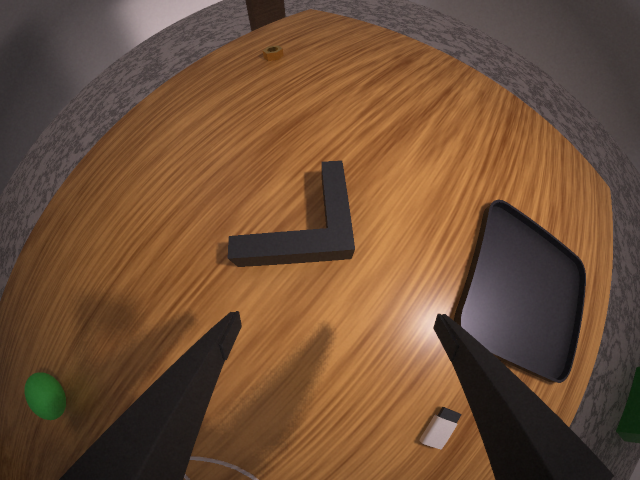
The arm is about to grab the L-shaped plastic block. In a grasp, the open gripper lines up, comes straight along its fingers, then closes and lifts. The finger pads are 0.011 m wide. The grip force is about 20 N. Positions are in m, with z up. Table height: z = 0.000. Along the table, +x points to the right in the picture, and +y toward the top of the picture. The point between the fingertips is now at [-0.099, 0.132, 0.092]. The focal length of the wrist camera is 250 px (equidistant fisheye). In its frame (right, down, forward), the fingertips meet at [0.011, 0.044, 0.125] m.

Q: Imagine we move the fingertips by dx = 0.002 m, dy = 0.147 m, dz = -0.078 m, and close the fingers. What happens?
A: It's held firmly, and lifts cleanly.

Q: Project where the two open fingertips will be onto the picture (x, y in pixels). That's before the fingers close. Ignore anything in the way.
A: [281, 175] and [384, 177]

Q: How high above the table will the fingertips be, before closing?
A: 0.014 m
